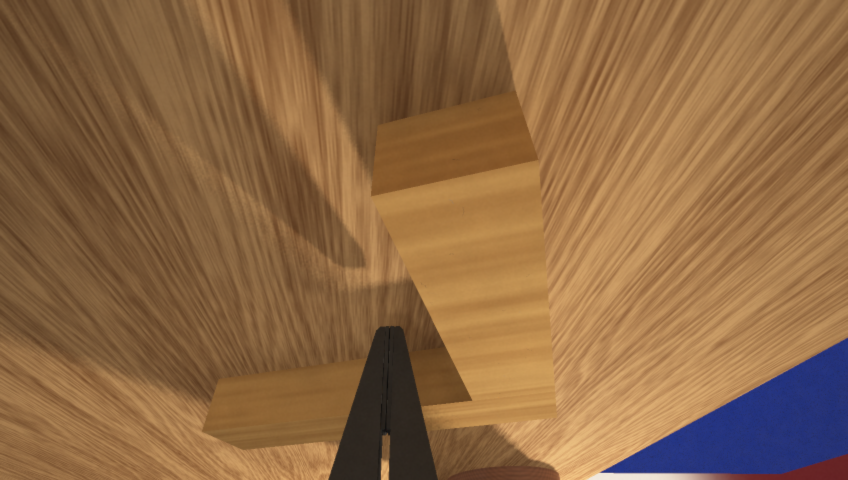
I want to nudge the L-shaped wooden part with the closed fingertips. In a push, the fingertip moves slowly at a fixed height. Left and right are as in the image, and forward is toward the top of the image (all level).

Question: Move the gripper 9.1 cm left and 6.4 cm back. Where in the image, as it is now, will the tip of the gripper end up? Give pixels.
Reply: (181, 409)

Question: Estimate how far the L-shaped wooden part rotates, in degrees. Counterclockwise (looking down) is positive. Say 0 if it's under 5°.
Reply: 0

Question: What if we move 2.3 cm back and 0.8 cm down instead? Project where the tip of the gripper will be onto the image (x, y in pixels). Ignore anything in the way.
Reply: (395, 341)

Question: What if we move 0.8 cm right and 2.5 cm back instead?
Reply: (416, 365)
